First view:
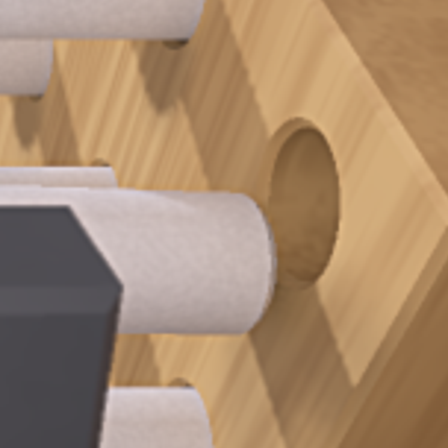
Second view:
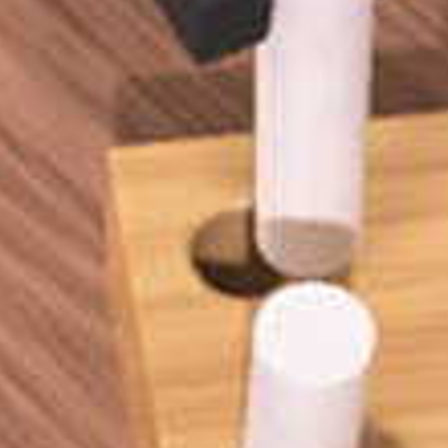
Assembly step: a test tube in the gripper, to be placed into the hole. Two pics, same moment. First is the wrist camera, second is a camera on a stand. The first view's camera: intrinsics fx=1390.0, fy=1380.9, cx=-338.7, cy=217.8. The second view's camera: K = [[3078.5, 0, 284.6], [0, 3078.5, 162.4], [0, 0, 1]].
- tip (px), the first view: (243, 264)
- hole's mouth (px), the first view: (295, 204)
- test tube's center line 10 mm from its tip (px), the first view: (151, 261)
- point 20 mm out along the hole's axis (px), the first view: (98, 204)
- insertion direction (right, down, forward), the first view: [1.00, 0.00, 0.03]
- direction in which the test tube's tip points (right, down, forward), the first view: [1.00, 0.03, 0.07]
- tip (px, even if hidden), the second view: (309, 237)
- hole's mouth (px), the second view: (244, 249)
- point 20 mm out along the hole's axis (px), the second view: (251, 172)
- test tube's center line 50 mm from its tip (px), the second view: (314, 30)
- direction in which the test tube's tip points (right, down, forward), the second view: [-0.01, 0.57, 0.82]
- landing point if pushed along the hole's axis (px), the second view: (308, 245)
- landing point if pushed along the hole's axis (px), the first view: (264, 264)
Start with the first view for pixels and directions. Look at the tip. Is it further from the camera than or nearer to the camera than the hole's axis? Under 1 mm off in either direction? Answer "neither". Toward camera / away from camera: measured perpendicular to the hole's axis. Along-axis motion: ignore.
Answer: further
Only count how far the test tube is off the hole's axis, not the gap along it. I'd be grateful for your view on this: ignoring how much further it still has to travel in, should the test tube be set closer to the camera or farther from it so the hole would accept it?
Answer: closer
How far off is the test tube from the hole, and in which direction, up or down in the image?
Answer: 6 mm down
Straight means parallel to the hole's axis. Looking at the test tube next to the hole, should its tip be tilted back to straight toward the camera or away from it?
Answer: Its tip should be tilted back toward the camera.
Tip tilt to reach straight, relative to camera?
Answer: 2° toward the camera.
